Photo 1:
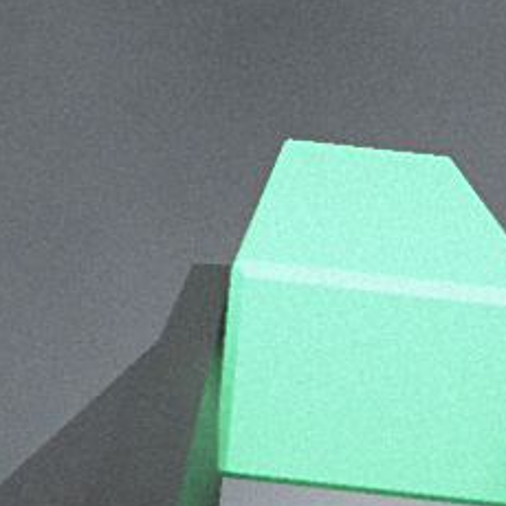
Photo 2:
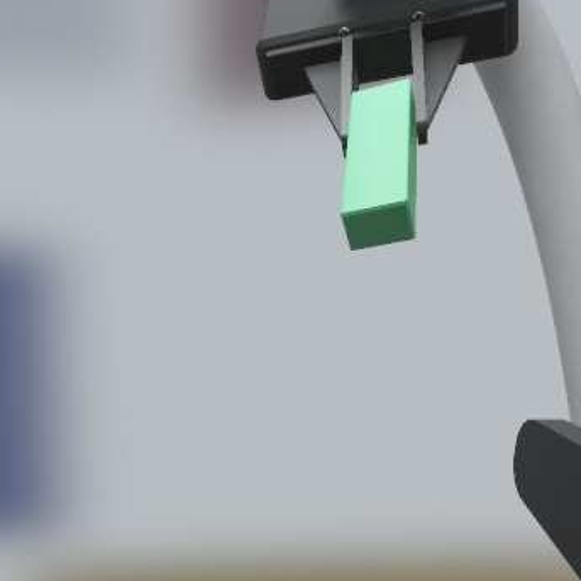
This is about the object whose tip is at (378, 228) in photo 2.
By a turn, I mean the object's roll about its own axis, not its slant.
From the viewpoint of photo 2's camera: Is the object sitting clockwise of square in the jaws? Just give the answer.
No
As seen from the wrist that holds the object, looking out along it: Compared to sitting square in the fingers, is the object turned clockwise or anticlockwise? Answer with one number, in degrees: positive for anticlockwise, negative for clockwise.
-5
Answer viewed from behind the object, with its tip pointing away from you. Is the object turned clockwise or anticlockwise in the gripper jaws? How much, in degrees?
Clockwise, 5 degrees
